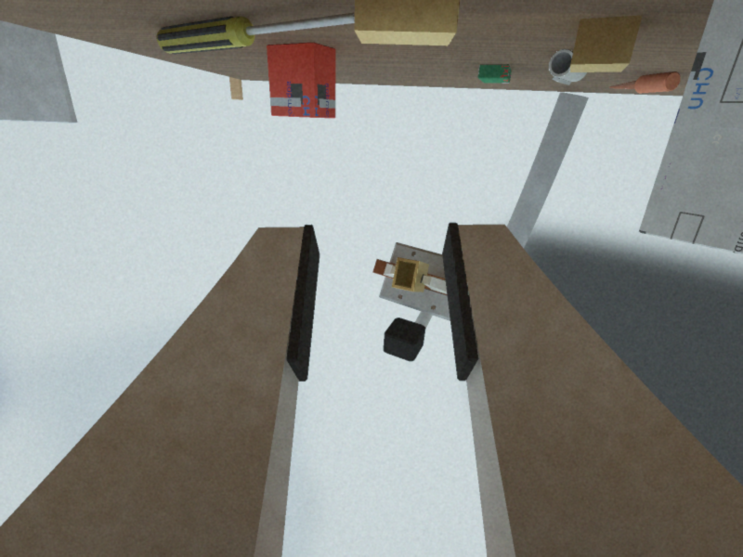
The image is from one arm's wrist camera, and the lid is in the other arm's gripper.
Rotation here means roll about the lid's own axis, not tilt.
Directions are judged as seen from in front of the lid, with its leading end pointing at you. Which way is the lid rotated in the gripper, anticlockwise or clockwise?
anticlockwise
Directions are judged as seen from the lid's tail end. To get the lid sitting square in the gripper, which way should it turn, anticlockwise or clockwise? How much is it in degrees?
5.2° anticlockwise
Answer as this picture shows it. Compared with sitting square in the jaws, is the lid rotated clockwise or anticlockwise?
anticlockwise
